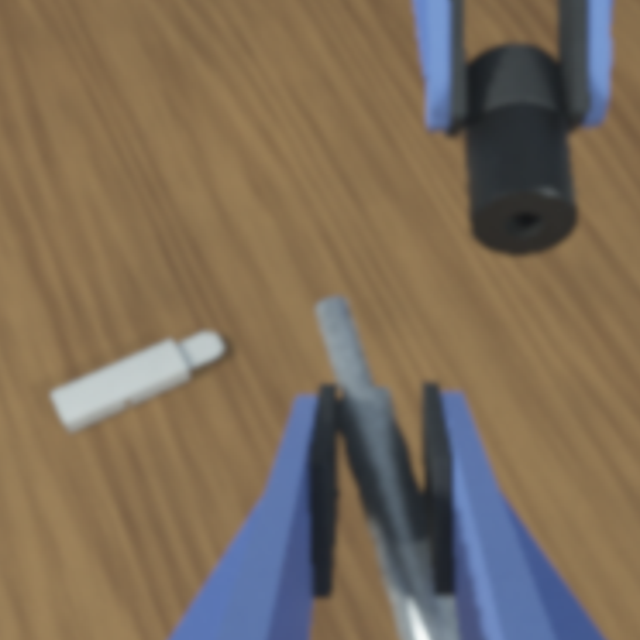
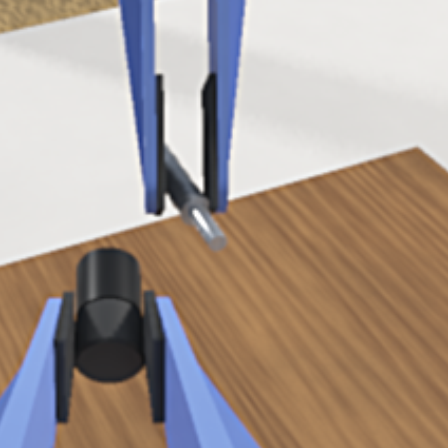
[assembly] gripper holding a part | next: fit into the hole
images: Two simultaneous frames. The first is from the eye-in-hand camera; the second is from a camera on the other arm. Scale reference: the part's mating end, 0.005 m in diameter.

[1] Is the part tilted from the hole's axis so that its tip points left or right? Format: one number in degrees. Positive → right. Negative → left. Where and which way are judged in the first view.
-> -15

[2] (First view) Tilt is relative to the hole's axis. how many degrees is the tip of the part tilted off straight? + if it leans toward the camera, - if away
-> +8°

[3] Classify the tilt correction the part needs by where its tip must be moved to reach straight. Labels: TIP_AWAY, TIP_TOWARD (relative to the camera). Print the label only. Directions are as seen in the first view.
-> TIP_AWAY

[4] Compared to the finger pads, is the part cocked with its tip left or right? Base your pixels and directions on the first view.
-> left
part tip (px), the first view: (331, 305)
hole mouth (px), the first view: (523, 225)
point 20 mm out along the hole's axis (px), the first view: (534, 338)
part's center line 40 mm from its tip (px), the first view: (410, 561)
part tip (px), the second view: (218, 243)
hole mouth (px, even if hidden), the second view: (108, 269)
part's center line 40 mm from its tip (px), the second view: (167, 169)
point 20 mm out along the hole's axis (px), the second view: (107, 217)
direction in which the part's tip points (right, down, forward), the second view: [0.23, 0.59, -0.78]
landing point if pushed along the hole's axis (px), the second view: (223, 275)
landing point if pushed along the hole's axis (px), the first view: (331, 240)
